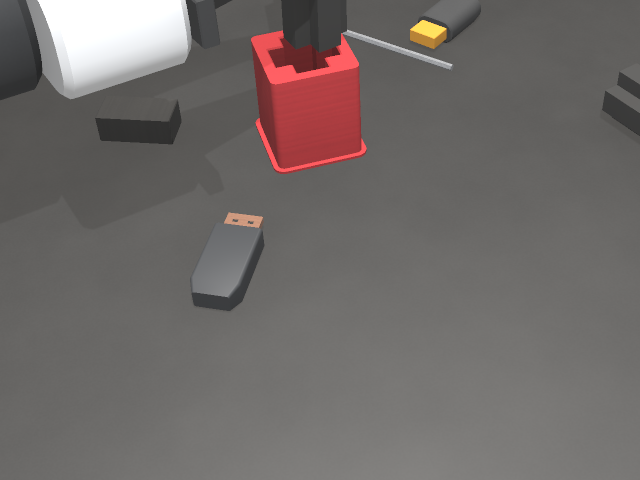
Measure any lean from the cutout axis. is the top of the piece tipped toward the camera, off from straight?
yes
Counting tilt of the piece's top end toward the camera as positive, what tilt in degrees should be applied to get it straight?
-2°
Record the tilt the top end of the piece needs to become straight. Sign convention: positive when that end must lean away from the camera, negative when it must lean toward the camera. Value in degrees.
2°
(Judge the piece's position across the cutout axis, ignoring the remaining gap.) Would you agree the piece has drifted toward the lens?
No
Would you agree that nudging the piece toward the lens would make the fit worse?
No
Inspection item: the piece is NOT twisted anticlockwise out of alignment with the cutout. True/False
False
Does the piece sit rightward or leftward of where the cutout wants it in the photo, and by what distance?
Rightward, 5.0 mm
